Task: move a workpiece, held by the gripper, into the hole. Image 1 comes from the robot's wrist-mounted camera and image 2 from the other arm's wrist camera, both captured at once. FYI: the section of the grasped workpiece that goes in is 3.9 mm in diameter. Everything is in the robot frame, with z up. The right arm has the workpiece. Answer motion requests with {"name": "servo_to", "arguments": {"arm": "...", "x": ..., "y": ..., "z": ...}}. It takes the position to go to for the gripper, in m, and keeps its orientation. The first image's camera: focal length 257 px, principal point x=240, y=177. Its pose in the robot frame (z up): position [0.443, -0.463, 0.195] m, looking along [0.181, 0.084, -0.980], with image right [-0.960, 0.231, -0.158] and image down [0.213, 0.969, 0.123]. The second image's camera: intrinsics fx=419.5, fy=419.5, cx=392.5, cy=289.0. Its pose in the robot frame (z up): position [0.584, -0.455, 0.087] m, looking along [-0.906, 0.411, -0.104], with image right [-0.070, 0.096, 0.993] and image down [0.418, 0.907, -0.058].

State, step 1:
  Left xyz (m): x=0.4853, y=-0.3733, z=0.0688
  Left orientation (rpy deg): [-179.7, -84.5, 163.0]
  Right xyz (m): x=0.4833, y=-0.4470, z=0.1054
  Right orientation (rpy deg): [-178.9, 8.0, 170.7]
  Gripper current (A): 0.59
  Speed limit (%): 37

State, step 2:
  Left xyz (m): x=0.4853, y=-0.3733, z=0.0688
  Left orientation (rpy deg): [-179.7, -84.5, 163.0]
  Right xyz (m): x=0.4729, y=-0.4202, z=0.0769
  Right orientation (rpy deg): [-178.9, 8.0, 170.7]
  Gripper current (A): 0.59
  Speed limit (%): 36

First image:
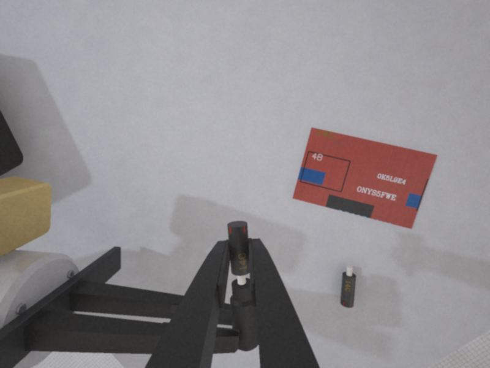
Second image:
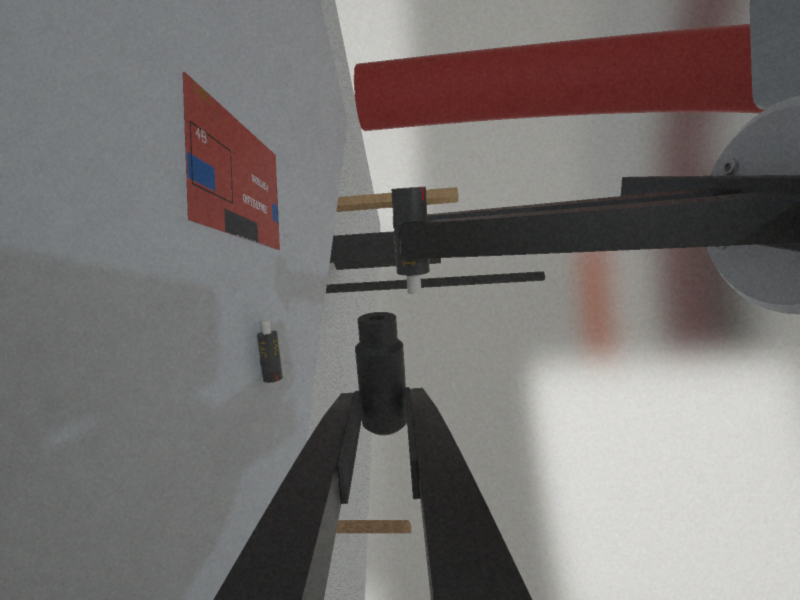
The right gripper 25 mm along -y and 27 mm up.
{"name": "servo_to", "arguments": {"arm": "right", "x": 0.4729, "y": -0.4452, "z": 0.1039}}
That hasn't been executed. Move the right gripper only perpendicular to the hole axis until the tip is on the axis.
{"name": "servo_to", "arguments": {"arm": "right", "x": 0.4749, "y": -0.4207, "z": 0.0658}}
